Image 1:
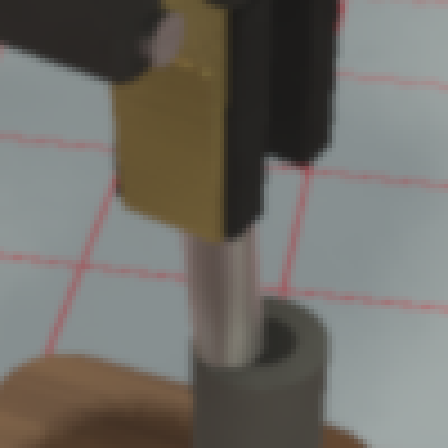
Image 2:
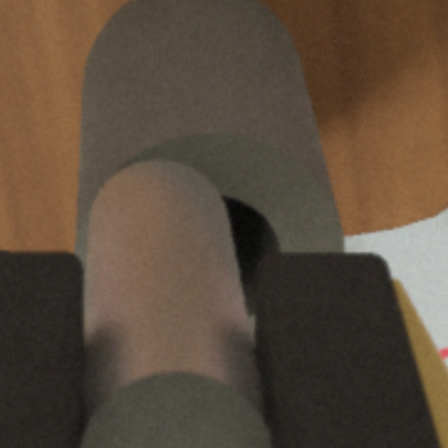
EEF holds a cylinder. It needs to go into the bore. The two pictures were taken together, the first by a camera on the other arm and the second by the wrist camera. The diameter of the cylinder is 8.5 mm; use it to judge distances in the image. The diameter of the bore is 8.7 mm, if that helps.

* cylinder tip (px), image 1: (229, 344)
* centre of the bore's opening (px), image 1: (260, 340)
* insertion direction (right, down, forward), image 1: [-0.02, 0.81, 0.59]
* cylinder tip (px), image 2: (158, 228)
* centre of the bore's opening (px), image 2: (210, 262)
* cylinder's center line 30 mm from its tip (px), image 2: (170, 386)
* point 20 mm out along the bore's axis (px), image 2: (223, 400)
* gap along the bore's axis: 1 mm
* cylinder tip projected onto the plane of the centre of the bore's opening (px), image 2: (158, 225)
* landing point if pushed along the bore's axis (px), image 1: (229, 348)
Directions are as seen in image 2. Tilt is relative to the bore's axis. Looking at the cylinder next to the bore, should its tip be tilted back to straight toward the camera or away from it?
Its tip should be tilted back toward the camera.
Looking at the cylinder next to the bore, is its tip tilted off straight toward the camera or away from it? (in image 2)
Its tip is tilted off away from the camera.
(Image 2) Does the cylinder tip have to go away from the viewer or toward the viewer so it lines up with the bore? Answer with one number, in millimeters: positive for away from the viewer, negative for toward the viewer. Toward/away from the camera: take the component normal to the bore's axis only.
3
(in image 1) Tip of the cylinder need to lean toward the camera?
No
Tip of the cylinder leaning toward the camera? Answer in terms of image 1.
Yes
